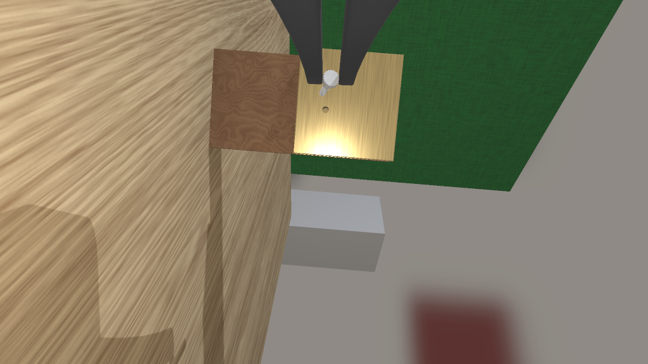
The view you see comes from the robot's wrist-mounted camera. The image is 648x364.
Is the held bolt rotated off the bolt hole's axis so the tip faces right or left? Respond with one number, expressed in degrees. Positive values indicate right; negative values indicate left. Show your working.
Tip at (322, 93)
10 mm back along its center line: (327, 84)
If it were straight, that would be at (321, 87)
The difference has a component of 6.1 px right
At about 2.3 px/mm, that's 6.1 / 2.3 = 2.7 mm
Its tail end leans asin(2.7 / 10) = 16° that way, so its tip points left
Final answer: -16
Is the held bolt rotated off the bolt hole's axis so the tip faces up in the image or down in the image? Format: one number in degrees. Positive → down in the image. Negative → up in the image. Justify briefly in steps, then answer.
Tip at (322, 93)
10 mm back along its center line: (327, 84)
If it were straight, that would be at (321, 87)
The difference has a component of 4.0 px up in the image
At about 2.34 px/mm, that's 4.0 / 2.34 = 1.7 mm
Its tail end leans asin(1.7 / 10) = 10° that way, so its tip points down in the image
Final answer: 10
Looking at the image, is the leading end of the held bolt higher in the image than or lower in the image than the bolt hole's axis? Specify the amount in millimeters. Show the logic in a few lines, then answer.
Tip at (322, 93), bolt hole at (325, 109)
Gap along the axis ≈ 26.5 mm
Pushed straight in, it lands at (323, 104)
Its miss has a component of 5.0 px up in the image
Scale that way ≈ 1.81 px/mm
Offset = 5.0 / 1.81 = 2.8 mm
Final answer: 2.8 mm higher
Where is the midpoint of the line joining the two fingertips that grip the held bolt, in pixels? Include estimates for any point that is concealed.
(330, 80)
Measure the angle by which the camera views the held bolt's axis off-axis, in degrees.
27
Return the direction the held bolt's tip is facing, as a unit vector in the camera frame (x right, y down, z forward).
[-0.25, 0.11, 0.96]
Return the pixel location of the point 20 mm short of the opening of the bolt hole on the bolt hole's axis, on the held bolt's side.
(325, 102)
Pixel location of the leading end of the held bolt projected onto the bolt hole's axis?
(325, 99)
